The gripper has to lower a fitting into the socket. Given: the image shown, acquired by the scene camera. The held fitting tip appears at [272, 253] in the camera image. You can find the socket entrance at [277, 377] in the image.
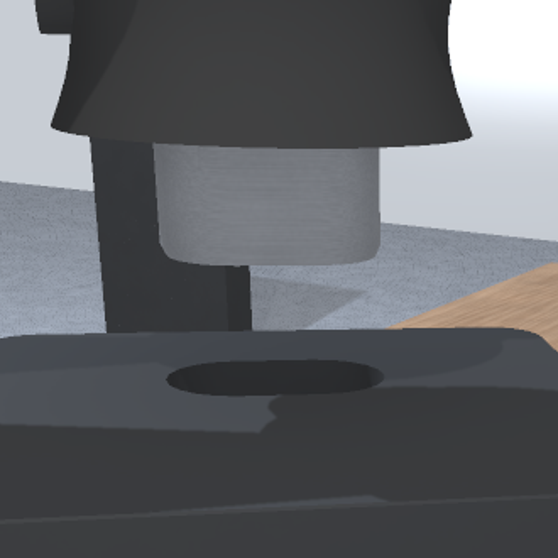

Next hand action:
It's lined up and straight, so guide it straight in.
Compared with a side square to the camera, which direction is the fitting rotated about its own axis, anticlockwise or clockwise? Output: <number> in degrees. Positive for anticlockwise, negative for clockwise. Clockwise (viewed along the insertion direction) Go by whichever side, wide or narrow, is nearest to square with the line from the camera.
4
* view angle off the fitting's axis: 80 degrees
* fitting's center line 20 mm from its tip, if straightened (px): [267, 108]
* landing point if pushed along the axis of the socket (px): [277, 377]
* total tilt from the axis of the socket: 0 degrees
